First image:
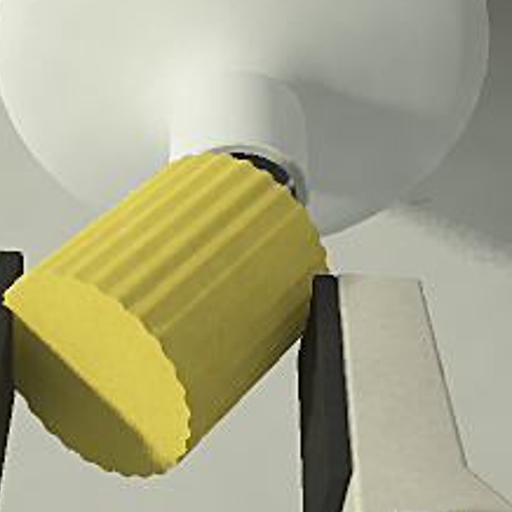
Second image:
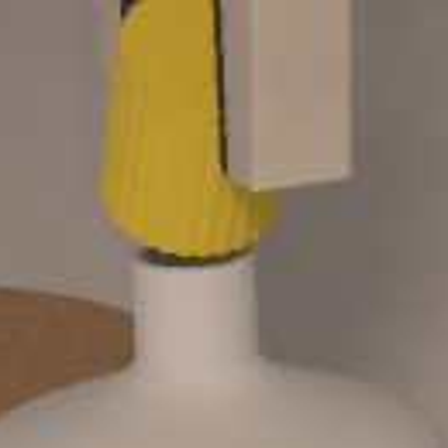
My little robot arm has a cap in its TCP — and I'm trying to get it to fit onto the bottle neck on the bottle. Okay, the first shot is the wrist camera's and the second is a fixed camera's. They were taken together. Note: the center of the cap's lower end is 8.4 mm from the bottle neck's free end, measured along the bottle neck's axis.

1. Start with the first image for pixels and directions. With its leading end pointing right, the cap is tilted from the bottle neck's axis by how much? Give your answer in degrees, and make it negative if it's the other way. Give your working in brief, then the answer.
Leading end at (235, 249)
20 mm back along its center line: (125, 346)
If it were straight, that would be at (234, 386)
The difference has a component of 109.5 px left
At about 10.2 px/mm, that's 109.5 / 10.2 = 10.7 mm
Its tail end leans asin(10.7 / 20) = 32° that way, so its leading end points right
Final answer: 32

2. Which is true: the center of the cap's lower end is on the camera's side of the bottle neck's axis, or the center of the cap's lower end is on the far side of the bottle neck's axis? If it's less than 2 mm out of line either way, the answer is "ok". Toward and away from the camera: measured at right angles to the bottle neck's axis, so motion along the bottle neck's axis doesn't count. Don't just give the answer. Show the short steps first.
The first image: leading end at (235, 249), bottle neck at (238, 198)
The second image: leading end at (189, 190), bottle neck at (192, 253)
Let g be the gap along the axis, d the offset away from the first image's camera, and s the offset to the right in the first image
s ≈ -0.3 mm
In the first image it looks 5.4 mm out along the axis: 0.64 g + 0.77 d = 5.4
In the second image it looks 8.1 mm out along the axis: 0.97 g + 0.11 d + 0.22 s = 8.1
Solving: g = 8.4 mm, d = 0.0 mm
Final answer: ok

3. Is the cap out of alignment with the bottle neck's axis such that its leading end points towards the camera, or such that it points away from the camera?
away
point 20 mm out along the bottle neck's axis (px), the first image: (237, 325)
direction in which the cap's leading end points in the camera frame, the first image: [0.57, -0.50, 0.65]
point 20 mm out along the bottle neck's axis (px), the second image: (183, 101)
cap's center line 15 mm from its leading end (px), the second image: (202, 107)
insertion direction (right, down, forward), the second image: [0.05, 0.92, 0.39]
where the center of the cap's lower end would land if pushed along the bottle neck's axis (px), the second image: (193, 253)
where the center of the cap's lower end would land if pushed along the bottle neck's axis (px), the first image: (235, 199)
